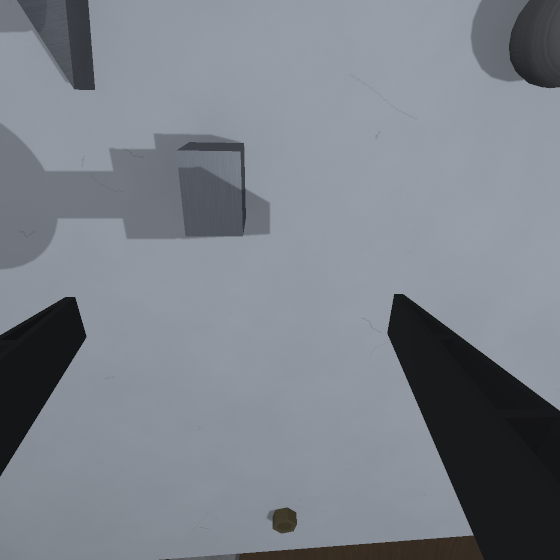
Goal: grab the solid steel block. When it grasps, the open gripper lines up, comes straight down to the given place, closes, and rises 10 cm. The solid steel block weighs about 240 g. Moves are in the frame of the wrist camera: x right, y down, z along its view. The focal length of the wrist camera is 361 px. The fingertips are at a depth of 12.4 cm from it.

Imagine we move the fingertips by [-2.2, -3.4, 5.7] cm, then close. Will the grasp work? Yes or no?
Yes
